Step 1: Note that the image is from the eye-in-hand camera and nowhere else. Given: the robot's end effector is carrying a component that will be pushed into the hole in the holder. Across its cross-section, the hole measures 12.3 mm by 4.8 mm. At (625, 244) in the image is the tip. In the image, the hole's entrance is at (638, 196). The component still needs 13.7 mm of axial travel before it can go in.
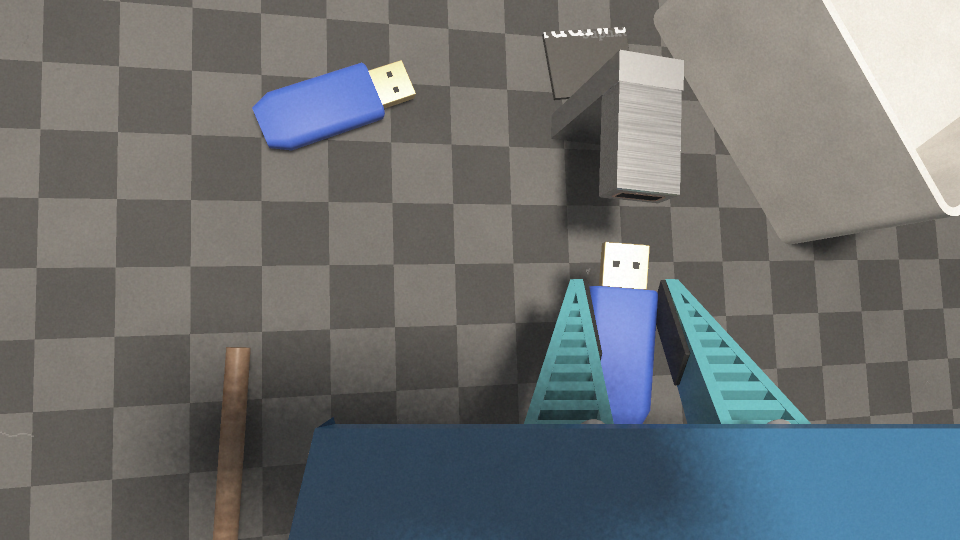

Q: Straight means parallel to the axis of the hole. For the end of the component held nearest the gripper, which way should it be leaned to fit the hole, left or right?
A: right

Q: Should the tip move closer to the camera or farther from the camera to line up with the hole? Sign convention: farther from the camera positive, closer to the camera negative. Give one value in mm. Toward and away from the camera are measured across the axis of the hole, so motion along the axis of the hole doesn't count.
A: 3.4

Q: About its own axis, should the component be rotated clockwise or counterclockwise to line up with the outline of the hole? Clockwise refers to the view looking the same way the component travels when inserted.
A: Clockwise

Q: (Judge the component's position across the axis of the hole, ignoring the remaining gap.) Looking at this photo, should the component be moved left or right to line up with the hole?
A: It should be moved right.

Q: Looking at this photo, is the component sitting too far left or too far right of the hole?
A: It's sitting too far left.

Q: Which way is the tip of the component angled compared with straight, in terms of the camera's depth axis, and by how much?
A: Toward the camera, 2.0°

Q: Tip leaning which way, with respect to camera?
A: Toward the camera.

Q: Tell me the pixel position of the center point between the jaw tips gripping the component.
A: (620, 295)

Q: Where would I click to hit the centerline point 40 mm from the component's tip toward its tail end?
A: (615, 393)

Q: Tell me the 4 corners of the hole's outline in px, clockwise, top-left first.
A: (614, 196), (622, 192), (663, 197), (654, 200)

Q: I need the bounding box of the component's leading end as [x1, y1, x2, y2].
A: [601, 241, 650, 246]

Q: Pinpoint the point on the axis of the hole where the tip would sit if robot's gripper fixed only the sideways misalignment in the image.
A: (637, 246)

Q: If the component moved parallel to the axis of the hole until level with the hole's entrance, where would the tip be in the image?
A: (626, 194)
